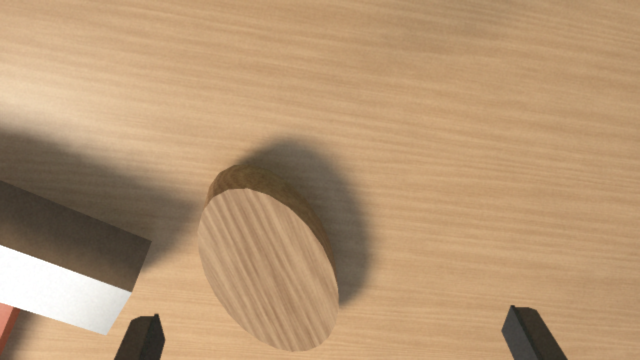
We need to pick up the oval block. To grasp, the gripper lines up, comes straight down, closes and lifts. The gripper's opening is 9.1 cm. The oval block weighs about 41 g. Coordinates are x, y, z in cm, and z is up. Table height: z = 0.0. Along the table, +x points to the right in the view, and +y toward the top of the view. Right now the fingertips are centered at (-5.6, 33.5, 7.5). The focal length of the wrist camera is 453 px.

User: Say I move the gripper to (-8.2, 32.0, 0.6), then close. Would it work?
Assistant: Yes

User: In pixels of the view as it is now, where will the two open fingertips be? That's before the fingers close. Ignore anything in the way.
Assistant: (146, 210) and (371, 207)

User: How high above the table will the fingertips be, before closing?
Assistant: 0.6 cm

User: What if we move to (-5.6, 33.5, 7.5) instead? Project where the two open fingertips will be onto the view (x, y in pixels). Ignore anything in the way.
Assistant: (161, 326) and (504, 317)

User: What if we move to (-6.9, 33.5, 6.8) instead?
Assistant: (120, 306) and (449, 298)

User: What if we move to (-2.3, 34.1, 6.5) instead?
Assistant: (290, 276) and (613, 269)
